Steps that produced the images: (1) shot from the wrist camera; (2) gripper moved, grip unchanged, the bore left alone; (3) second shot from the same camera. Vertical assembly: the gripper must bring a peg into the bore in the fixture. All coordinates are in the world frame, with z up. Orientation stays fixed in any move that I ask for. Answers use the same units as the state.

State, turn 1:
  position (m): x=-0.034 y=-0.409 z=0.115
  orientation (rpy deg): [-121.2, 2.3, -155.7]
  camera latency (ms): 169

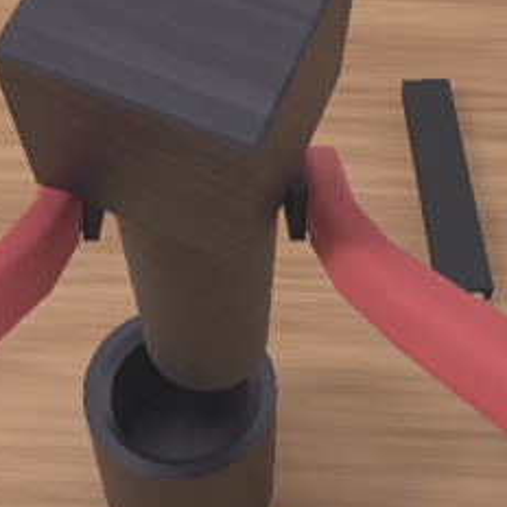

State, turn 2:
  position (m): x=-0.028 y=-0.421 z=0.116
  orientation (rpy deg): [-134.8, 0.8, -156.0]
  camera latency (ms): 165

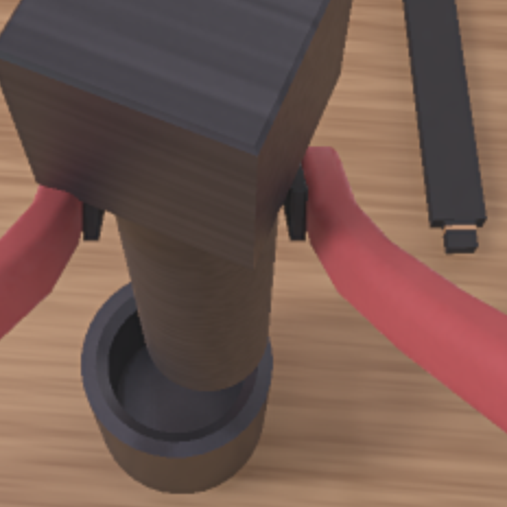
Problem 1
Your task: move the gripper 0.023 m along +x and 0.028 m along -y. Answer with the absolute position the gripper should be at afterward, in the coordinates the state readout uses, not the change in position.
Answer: x=-0.005 y=-0.449 z=0.116

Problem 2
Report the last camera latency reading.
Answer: 165 ms
